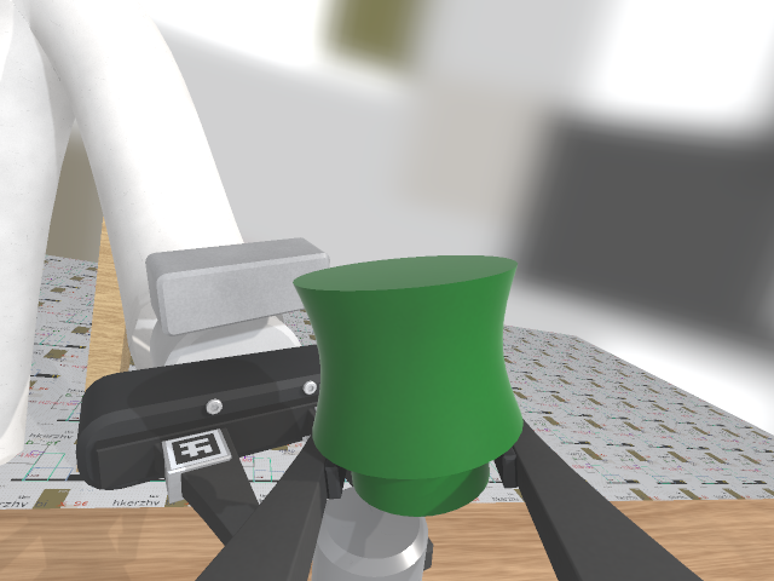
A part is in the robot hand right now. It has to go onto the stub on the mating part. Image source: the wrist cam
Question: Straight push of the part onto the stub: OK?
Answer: Not yet. Swing the part's rear end 11 degrees right and 5 degrees towards the camera, pivoting on its leading end. Move the part 8.6 mm left and 3.3 mm towards the camera. Then push it straight on.
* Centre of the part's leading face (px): x=420, y=470
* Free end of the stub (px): x=372, y=517
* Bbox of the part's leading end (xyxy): [352, 435, 489, 518]
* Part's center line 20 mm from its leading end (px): x=412, y=379
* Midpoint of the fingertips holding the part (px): x=416, y=429
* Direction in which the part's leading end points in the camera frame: [0.09, 0.98, 0.18]
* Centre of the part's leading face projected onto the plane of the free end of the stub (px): x=414, y=511
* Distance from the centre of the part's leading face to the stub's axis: 9.2 mm
